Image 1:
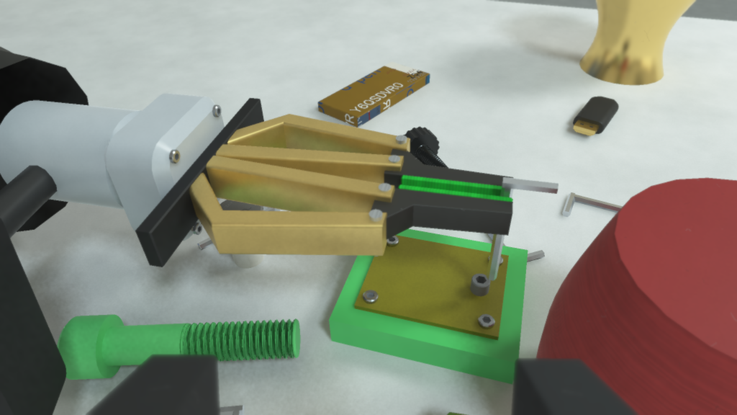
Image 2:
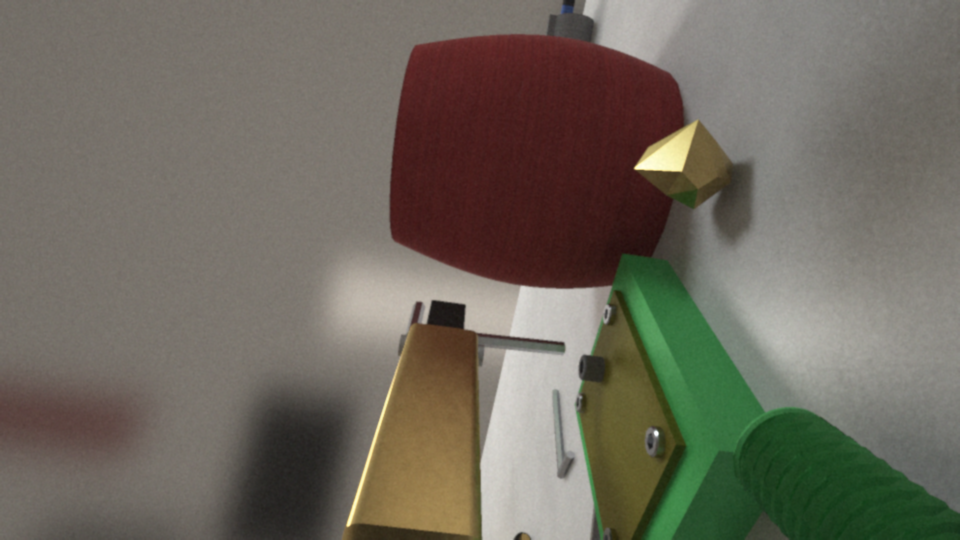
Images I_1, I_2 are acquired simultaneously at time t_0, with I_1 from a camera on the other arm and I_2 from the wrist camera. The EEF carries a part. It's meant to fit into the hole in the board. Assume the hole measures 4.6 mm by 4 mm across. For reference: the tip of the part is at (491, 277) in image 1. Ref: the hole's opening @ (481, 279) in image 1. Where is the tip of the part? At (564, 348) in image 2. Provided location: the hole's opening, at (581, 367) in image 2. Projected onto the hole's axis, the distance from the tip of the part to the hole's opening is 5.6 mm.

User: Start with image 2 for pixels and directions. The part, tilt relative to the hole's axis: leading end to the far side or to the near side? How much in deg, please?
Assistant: near side, 1°

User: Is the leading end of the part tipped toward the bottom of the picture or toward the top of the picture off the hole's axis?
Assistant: up

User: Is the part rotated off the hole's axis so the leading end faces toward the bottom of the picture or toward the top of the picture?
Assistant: up
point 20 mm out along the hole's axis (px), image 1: (486, 245)
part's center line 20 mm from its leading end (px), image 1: (497, 240)
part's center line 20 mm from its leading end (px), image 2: (500, 341)
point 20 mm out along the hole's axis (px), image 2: (517, 358)
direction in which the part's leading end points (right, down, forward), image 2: [0.99, 0.11, 0.04]
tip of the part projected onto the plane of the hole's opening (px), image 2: (582, 351)
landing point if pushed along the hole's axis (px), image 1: (489, 287)

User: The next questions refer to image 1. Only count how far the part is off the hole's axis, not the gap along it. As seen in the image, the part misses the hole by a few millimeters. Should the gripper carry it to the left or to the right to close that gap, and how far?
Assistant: To the left, 3.9 mm

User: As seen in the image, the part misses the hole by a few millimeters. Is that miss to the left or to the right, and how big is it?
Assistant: To the right, 3.9 mm
